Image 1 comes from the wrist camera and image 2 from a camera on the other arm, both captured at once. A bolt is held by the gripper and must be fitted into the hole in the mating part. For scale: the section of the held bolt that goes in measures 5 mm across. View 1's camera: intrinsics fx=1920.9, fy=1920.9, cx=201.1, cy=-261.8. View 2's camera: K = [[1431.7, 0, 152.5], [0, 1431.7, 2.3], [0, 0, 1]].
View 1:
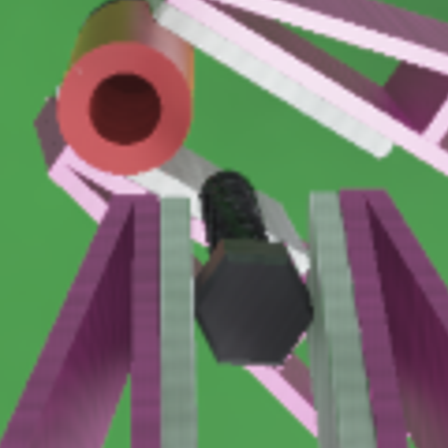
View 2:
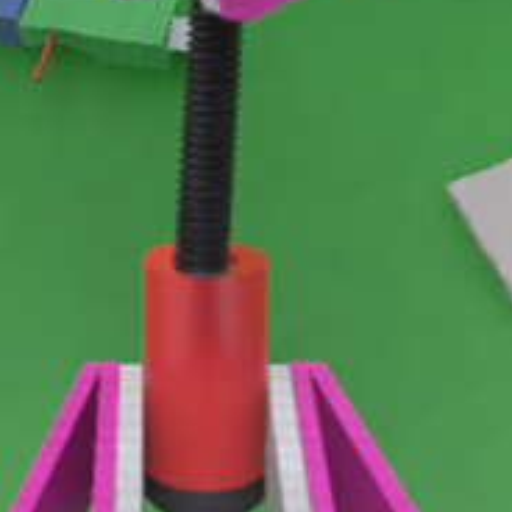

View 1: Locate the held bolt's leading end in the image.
(227, 197)
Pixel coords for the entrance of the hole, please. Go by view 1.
(124, 109)
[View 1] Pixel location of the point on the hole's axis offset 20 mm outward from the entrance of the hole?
(113, 173)
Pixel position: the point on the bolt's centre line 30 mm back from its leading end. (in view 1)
(252, 306)
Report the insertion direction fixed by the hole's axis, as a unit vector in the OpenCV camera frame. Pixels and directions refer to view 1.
[0.00, -0.05, 1.00]
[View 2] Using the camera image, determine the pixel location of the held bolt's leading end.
(200, 269)
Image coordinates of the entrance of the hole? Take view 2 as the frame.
(205, 258)
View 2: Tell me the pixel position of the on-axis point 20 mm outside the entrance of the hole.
(206, 46)
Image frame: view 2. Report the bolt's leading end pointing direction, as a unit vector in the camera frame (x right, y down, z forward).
[-0.06, 0.99, 0.14]
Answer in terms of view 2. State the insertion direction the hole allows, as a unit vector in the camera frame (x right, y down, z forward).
[0.00, 0.99, 0.12]
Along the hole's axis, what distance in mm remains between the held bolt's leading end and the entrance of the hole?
2.5 mm
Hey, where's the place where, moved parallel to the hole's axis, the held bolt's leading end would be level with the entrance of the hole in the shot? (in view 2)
(200, 297)
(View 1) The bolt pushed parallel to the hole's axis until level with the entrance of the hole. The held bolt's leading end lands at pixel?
(227, 189)
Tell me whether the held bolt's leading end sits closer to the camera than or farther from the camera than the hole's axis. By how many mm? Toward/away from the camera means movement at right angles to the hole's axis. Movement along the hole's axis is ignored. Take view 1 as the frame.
farther, 6.5 mm
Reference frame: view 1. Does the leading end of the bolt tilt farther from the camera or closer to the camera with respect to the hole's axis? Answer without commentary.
farther
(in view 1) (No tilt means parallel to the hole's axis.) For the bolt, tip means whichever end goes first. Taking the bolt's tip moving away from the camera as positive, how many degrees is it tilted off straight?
2°
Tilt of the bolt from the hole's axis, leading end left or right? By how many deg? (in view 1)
left, 3°
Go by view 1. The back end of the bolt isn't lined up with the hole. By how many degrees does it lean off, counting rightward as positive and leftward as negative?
+3°
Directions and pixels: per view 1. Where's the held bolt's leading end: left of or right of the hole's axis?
right
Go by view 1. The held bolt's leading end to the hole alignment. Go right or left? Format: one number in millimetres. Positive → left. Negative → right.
+9.2
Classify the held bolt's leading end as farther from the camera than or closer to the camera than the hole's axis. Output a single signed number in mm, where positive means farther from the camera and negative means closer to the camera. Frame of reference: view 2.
-11.3
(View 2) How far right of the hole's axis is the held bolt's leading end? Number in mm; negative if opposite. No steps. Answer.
-0.4
